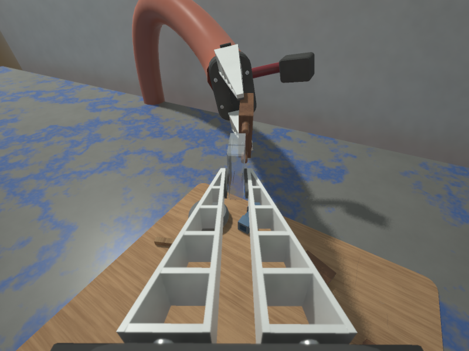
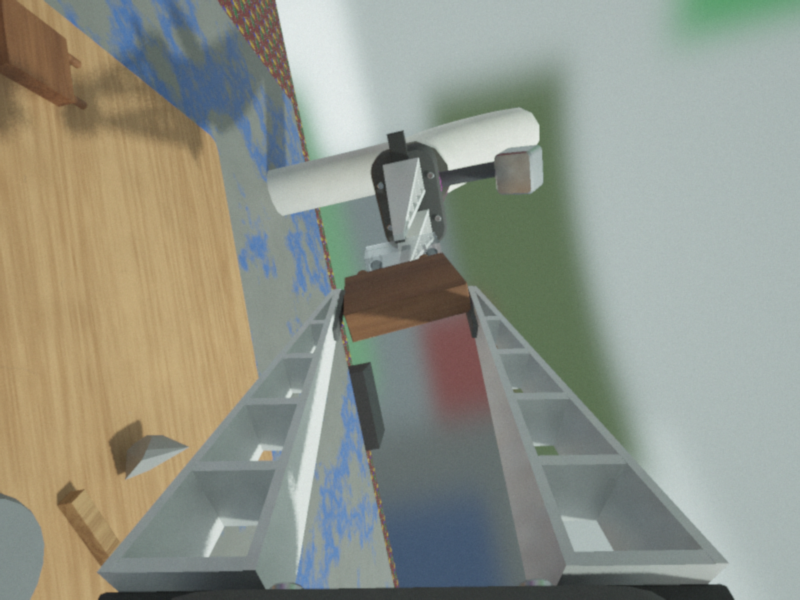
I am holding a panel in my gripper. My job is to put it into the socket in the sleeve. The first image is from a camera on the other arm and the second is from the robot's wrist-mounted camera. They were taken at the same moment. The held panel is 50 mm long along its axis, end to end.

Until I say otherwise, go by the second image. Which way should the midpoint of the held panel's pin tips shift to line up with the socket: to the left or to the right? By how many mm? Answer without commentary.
right, 6 mm
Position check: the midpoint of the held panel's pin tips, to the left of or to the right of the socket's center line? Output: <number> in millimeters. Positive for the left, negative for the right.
6
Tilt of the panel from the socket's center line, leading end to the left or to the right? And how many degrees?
left, 5°
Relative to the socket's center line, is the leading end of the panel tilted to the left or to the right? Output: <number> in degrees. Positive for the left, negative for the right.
5
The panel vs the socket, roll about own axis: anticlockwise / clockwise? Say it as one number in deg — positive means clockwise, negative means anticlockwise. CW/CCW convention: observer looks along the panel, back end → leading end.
-1
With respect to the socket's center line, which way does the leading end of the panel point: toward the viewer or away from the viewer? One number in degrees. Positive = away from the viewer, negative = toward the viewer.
-1
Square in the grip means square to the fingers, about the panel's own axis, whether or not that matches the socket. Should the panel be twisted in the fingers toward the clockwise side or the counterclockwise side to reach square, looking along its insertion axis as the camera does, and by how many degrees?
the clockwise side, 11 degrees
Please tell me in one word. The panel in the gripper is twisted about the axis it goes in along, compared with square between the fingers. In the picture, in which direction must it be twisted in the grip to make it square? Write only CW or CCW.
CW
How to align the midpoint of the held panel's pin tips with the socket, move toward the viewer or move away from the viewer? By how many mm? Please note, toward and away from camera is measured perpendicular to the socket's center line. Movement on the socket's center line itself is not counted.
away, 3 mm
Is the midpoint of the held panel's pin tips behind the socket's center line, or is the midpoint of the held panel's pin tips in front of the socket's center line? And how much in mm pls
in front, 3 mm
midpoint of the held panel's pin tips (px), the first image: (244, 148)
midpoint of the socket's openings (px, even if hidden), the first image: (238, 157)
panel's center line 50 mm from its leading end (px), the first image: (246, 114)
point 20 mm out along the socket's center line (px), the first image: (240, 141)
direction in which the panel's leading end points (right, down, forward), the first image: [-0.06, 0.72, -0.69]
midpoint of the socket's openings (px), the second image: (403, 260)
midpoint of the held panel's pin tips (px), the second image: (393, 267)
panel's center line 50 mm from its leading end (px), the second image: (409, 313)
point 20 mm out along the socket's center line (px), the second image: (406, 273)
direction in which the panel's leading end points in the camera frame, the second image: [-0.13, -0.39, 0.91]
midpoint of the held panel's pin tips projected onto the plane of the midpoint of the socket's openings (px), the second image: (392, 255)
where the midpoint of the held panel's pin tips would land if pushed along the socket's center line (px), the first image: (243, 163)
